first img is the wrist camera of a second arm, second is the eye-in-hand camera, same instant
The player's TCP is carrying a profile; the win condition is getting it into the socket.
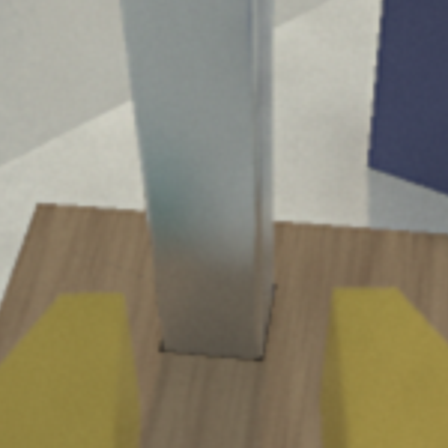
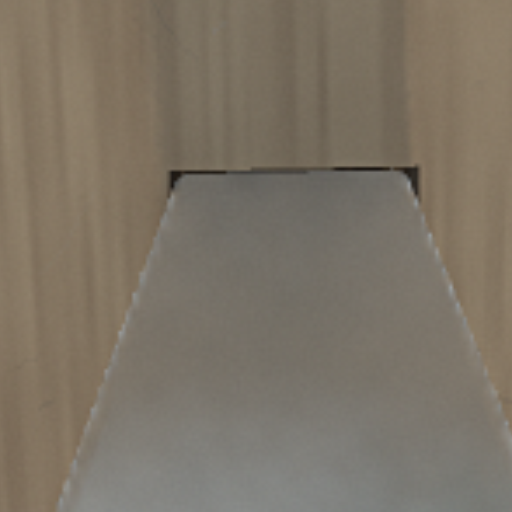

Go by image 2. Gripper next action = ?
It's lined up and straight, so guide it straight in.
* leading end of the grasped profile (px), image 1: (219, 317)
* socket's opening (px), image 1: (218, 316)
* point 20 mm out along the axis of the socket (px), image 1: (214, 244)
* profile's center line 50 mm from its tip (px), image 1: (206, 111)
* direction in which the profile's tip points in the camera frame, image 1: [0.04, 0.58, 0.81]
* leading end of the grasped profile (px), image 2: (293, 292)
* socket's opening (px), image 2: (295, 295)
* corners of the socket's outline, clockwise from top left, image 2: (168, 171), (419, 166), (417, 414), (178, 419)
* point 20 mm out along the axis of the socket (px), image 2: (296, 341)
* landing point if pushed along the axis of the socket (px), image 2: (293, 292)
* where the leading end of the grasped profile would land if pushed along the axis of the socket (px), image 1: (219, 317)

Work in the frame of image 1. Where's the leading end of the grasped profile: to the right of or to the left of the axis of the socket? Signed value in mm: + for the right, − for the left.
0
